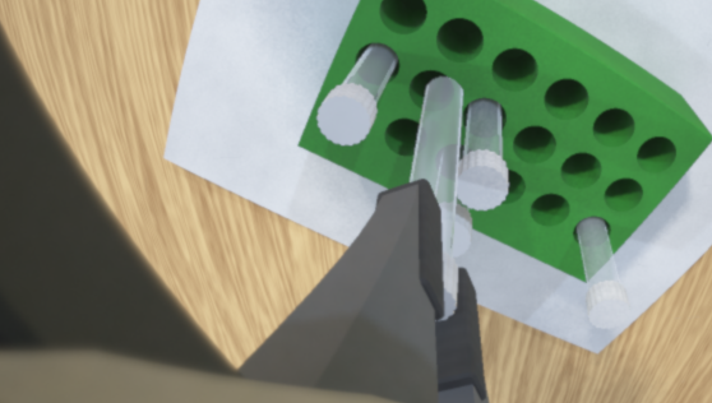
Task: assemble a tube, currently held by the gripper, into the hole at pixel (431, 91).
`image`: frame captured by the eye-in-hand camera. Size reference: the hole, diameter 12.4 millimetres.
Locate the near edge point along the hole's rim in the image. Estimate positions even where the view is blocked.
(436, 70)
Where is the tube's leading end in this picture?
(444, 91)
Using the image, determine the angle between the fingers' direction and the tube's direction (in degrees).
11
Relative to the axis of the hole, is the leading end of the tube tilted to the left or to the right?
left
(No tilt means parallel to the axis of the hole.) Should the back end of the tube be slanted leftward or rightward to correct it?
It should be slanted leftward.
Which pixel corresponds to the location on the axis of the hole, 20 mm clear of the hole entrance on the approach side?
(422, 122)
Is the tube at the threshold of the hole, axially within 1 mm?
no
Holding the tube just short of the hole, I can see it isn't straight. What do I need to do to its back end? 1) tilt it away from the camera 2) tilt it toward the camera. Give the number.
2
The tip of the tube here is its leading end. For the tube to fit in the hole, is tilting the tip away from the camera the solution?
Yes
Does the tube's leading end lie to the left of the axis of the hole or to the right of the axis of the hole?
right
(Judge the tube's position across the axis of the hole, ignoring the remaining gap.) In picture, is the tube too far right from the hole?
Yes
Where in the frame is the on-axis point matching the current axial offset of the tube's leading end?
(427, 106)
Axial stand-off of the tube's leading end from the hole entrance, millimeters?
10.3 mm
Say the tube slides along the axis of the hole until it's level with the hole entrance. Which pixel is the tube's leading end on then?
(447, 77)
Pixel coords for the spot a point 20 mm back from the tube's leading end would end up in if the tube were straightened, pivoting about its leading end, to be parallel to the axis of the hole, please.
(436, 126)
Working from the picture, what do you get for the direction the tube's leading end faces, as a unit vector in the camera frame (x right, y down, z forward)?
[0.08, -0.68, 0.72]
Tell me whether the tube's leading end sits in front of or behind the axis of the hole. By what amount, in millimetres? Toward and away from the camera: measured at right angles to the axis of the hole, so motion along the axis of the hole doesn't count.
5.1 mm in front
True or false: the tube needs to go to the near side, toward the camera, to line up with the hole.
False
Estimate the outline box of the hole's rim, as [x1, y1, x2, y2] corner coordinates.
[409, 69, 454, 111]
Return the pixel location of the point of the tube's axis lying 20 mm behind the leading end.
(439, 137)
